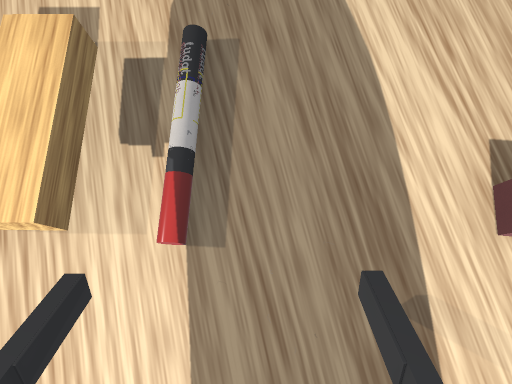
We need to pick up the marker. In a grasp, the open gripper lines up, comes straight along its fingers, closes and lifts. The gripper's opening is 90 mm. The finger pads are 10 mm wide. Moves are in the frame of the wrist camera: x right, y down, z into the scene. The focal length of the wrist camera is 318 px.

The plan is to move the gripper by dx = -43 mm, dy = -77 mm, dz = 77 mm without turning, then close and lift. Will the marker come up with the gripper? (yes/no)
no

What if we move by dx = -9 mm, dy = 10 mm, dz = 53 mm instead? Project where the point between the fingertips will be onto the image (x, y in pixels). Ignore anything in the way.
(215, 273)

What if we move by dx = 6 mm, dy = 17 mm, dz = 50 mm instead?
(246, 288)

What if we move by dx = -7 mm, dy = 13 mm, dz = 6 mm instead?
(206, 316)

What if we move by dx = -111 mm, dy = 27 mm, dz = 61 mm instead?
(22, 301)
